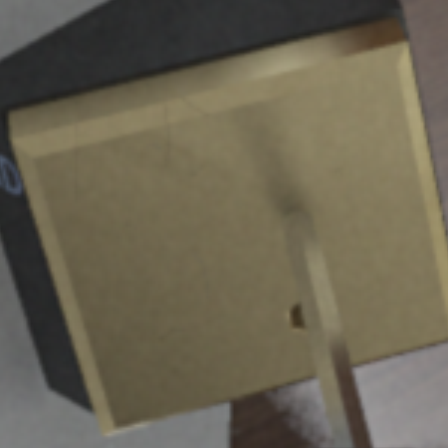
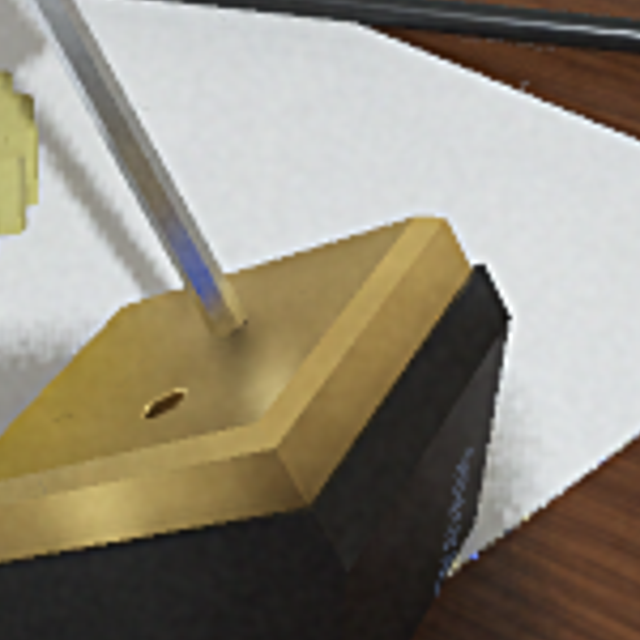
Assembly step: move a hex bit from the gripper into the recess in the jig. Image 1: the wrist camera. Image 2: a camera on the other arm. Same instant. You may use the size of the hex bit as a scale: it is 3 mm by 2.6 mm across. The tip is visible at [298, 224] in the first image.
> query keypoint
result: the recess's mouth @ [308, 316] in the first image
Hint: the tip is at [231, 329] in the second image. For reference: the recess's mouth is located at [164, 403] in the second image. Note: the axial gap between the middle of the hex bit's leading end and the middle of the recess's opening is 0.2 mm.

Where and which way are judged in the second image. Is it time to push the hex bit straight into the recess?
No. Swing the hex bit's tail end 2° closer to the camera, pivoting on its tip. Roll it 2° clockwise, as seen from its tail end. Shift the hex bit 7 mm left and 7 mm closer to the camera. Then guide it straight in.
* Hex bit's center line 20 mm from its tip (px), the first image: [330, 353]
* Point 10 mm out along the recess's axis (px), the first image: [327, 383]
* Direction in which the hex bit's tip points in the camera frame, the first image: [-0.25, -0.41, 0.88]
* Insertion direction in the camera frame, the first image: [-0.27, -0.44, 0.85]
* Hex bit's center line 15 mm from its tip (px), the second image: [134, 153]
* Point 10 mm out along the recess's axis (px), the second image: [94, 285]
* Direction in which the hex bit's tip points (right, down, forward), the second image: [0.49, 0.84, 0.23]
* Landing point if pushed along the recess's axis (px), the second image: [232, 331]
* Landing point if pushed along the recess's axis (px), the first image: [297, 222]

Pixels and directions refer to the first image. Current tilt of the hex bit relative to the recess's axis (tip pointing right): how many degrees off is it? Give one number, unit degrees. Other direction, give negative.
1
